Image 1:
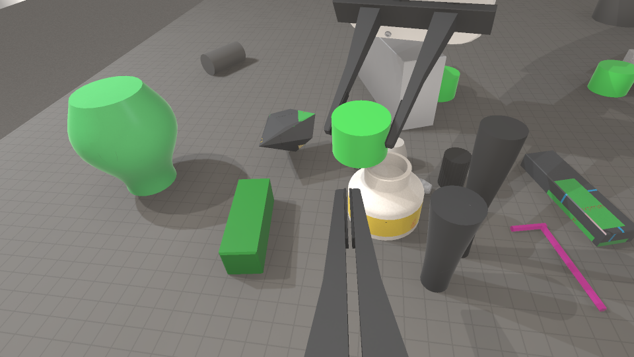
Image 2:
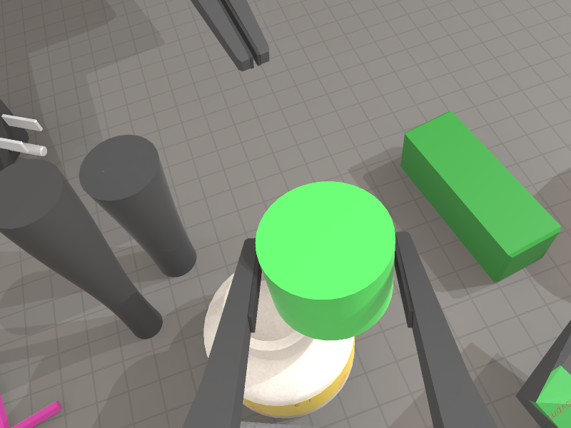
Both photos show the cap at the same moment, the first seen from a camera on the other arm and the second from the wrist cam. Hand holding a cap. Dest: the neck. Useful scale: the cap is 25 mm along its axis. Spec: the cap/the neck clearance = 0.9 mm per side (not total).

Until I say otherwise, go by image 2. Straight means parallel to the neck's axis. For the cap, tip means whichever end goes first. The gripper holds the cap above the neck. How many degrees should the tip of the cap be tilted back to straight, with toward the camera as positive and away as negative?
-4°
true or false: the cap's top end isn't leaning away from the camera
false
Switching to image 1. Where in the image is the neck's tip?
[388, 165]
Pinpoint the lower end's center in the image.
[359, 149]
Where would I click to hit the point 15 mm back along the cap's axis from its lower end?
[360, 130]
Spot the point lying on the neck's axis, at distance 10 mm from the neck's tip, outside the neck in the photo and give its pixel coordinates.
[389, 152]
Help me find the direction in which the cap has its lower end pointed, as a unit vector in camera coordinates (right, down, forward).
[0.05, 0.70, 0.72]
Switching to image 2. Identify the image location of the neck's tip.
[269, 301]
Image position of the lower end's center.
[331, 283]
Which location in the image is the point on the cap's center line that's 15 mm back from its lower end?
[327, 256]
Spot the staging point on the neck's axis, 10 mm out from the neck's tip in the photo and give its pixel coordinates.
[265, 288]
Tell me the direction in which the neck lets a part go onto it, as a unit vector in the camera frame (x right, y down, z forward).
[0.11, 0.52, 0.85]
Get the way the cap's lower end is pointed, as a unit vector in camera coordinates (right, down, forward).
[0.14, 0.57, 0.81]
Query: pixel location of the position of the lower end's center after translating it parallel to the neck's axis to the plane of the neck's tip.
[332, 293]
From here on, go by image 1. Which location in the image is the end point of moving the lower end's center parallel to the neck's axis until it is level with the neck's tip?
[359, 159]
